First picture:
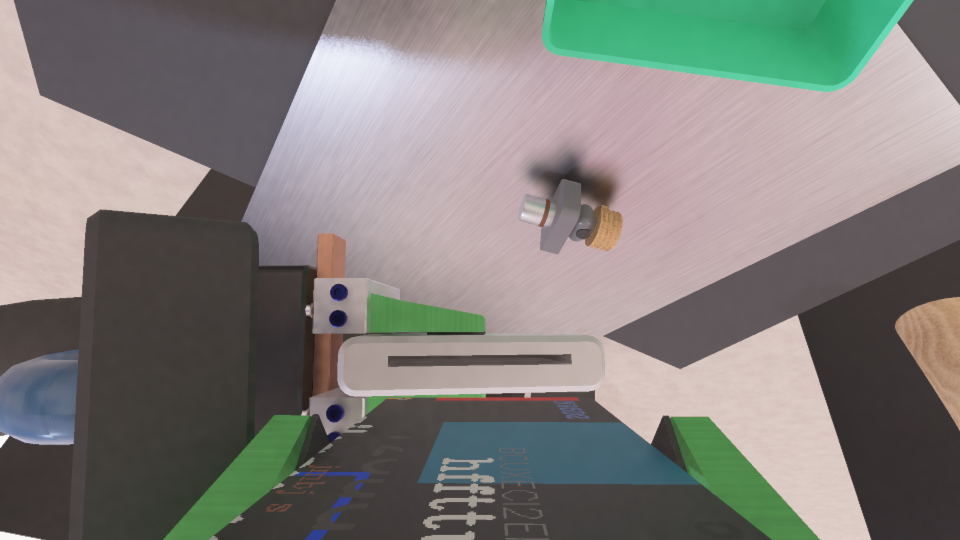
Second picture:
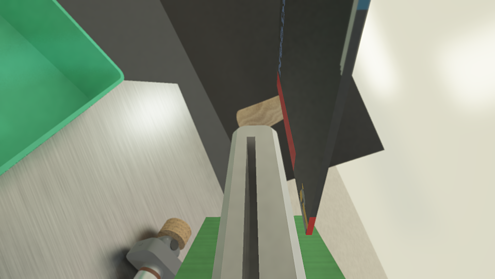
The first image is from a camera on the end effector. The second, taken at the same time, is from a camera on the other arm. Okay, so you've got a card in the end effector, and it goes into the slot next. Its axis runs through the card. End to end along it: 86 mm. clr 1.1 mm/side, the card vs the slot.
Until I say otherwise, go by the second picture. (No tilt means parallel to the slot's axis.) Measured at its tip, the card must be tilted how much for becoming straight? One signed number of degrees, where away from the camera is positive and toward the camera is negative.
-10°
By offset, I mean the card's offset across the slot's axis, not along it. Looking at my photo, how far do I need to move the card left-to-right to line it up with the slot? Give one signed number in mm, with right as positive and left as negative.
-9 mm
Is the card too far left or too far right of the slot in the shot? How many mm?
Right, 9 mm
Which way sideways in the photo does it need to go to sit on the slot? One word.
left
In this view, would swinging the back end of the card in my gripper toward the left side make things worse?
No
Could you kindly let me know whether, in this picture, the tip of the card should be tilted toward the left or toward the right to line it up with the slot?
The tip should be tilted toward the right.
